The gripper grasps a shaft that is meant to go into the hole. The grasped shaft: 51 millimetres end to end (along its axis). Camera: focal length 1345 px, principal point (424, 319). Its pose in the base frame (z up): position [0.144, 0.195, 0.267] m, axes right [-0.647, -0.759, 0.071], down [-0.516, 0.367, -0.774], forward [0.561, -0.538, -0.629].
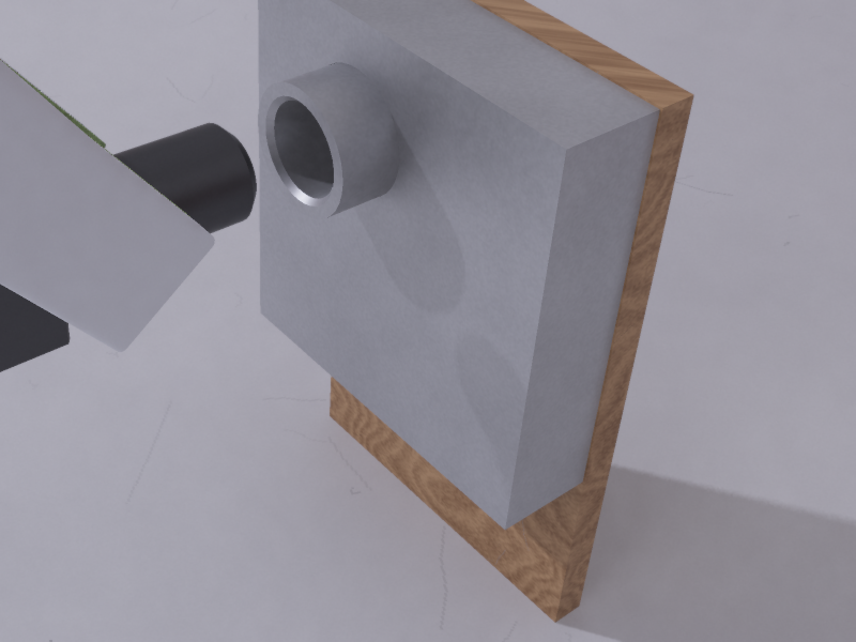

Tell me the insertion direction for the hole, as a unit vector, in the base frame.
[0.00, -1.00, 0.00]

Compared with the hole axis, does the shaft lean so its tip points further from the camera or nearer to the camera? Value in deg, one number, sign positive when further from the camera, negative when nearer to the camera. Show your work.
If it were straight, the shaft would be seen about 62° from end-on
It's seen about 63° from end-on
Its rear end leans 63 - 62 = 1° further from the camera, so its tip points nearer to the camera
Answer: -1

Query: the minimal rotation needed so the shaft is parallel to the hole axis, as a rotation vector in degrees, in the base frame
[0, 0, 0]

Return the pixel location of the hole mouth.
(299, 151)

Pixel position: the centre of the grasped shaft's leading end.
(234, 168)

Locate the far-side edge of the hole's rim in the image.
(275, 160)

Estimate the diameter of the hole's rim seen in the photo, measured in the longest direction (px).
103 px

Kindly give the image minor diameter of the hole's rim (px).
52 px

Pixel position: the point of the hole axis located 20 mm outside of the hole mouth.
(197, 189)

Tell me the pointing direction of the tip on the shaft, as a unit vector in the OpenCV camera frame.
[0.76, -0.36, 0.54]

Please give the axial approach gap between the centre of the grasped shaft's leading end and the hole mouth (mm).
12.2 mm

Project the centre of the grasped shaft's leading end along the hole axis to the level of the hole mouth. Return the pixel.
(295, 146)

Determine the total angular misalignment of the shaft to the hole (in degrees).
0°
